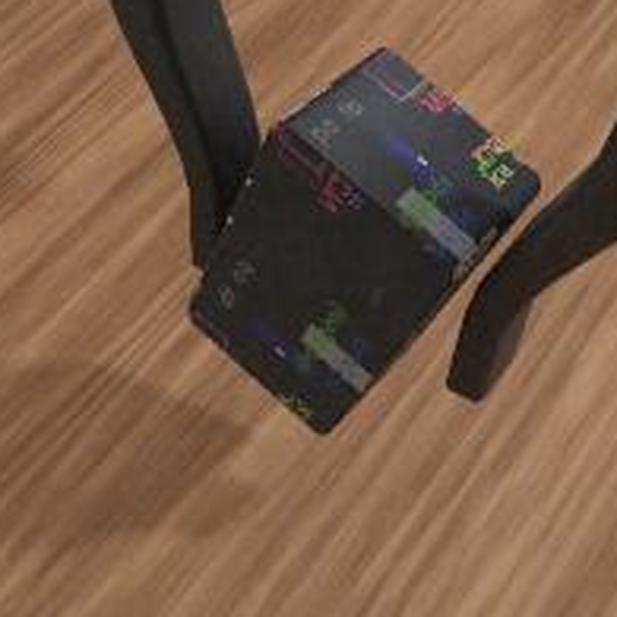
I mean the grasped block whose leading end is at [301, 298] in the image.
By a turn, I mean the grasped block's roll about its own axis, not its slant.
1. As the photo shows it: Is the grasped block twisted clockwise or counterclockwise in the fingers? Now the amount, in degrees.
clockwise, 20°
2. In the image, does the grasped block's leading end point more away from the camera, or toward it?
toward
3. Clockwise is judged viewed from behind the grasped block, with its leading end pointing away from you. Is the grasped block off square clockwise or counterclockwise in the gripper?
counterclockwise
